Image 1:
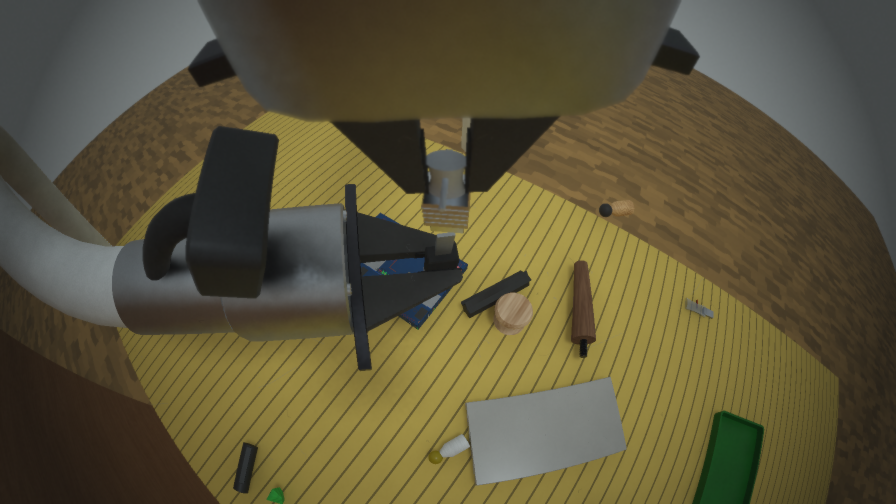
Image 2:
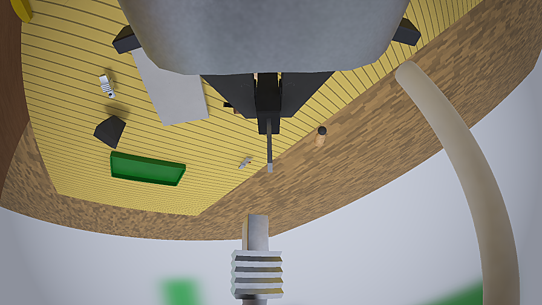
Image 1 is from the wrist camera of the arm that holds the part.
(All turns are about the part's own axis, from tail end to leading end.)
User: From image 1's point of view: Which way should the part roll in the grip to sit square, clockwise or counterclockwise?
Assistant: Counterclockwise
